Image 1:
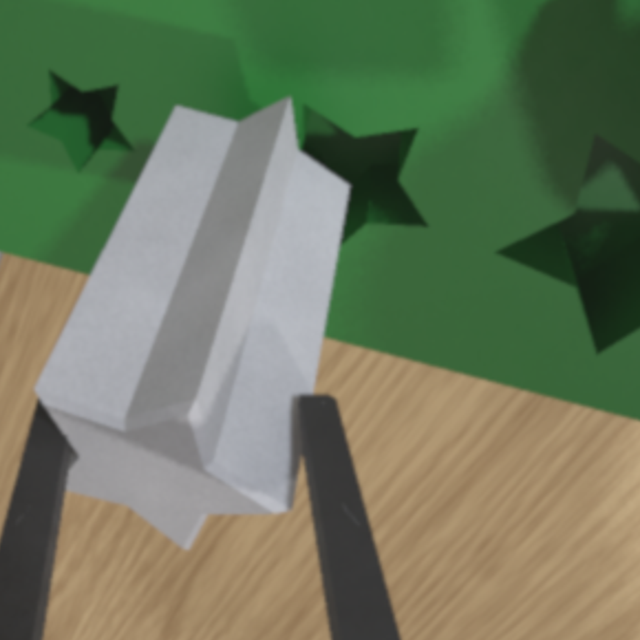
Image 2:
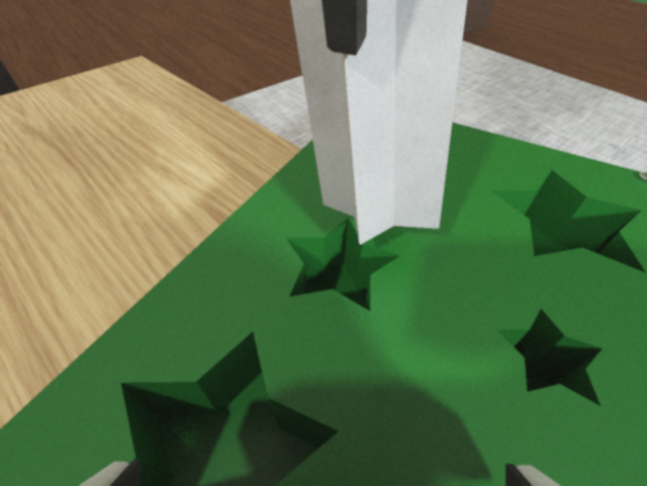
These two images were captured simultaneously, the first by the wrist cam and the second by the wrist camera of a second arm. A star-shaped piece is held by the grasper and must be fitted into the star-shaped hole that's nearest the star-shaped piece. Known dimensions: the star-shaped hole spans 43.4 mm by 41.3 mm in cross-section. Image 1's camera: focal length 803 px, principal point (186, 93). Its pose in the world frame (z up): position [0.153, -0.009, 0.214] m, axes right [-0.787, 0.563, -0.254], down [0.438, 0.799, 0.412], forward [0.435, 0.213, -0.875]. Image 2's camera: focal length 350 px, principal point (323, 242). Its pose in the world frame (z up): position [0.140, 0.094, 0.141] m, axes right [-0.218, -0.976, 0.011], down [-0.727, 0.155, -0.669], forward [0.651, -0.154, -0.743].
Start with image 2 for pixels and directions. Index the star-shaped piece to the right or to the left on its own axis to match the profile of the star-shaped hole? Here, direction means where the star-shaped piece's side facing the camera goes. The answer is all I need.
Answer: left
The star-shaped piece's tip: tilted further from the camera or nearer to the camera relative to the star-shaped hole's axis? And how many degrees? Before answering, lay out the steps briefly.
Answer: If it were straight, the star-shaped piece would be seen about 49° from end-on
It's seen about 52° from end-on
Its rear end leans 52 - 49 = 3° further from the camera, so its tip points nearer to the camera
=> nearer, 3 deg
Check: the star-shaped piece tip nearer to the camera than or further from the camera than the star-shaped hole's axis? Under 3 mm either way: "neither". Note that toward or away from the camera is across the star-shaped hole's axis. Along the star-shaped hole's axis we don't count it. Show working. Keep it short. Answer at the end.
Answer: Image 2: tip at (383, 206), star-shaped hole at (338, 260)
Image 1: tip at (252, 162), star-shaped hole at (344, 181)
Let g be the gap along the axis, d the offset away from image 2's camera, and s the offset to the right in image 2
s ≈ 13.6 mm
In image 2 it looks 20.6 mm out along the axis: 0.63 g + 0.77 d - 0.07 s = 20.6
In image 1 it looks -21.1 mm across the axis (right is positive): -0.96 d - 0.28 s = -21.1
Solving: g = 12.2 mm, d = 18.0 mm
=> further
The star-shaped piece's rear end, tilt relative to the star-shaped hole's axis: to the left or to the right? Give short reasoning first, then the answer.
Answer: Tip at (383, 206)
50 mm back along its center line: (381, 57)
If it were straight, that would be at (411, 61)
The difference has a component of 29.6 px to the left
At about 3.86 px/mm, that's 29.6 / 3.86 = 7.7 mm
Its rear end leans asin(7.7 / 50) = 9° that way, so its tip points to the right
=> left
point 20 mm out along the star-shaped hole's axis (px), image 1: (337, 228)
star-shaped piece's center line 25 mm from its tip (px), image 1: (226, 238)
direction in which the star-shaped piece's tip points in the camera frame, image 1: [0.27, -0.55, 0.79]
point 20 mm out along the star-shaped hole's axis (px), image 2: (341, 220)
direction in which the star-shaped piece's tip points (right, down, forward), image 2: [0.13, 0.72, 0.68]
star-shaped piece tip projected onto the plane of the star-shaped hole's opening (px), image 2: (379, 230)
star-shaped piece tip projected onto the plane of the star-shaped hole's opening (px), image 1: (261, 138)
